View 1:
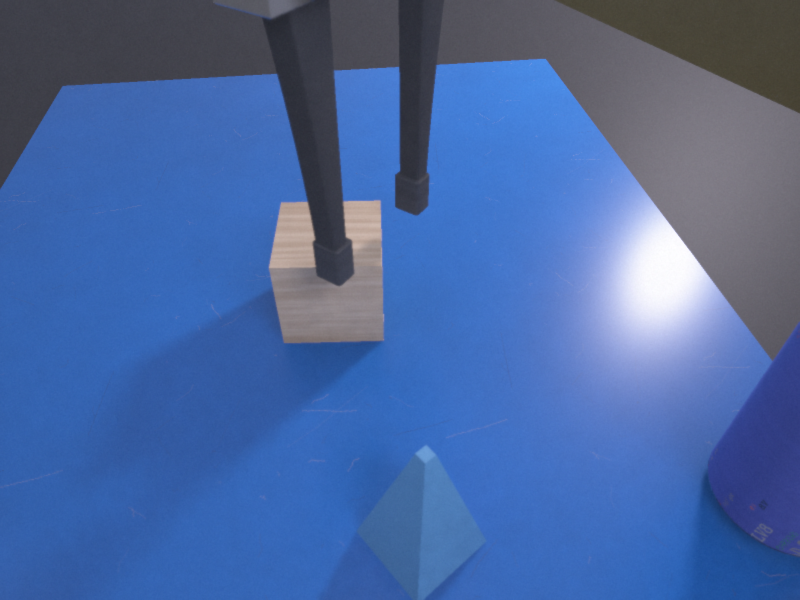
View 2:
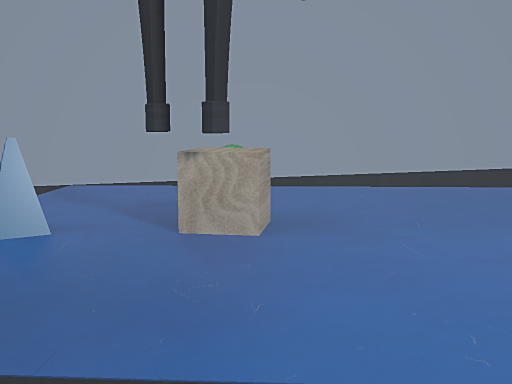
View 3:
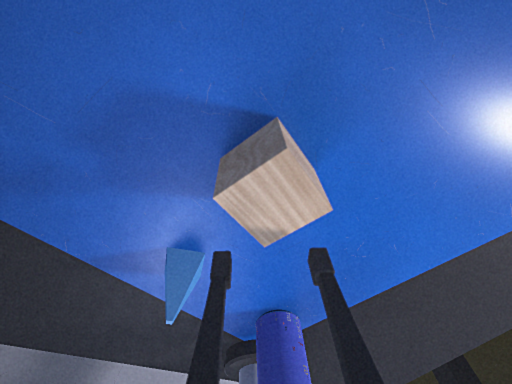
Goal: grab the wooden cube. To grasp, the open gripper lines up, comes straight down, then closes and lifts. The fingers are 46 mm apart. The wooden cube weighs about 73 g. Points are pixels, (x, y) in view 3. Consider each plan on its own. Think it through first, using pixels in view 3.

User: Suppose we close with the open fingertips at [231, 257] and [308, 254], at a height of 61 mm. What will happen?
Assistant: Way in: clear.
Between the pads: nothing. They close 12 mm short of it.
Answer: The fingers miss it, and close on air.

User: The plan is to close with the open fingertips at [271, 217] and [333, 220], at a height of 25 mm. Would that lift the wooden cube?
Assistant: Way in: a finger hits the wooden cube at [274, 235].
Answer: No
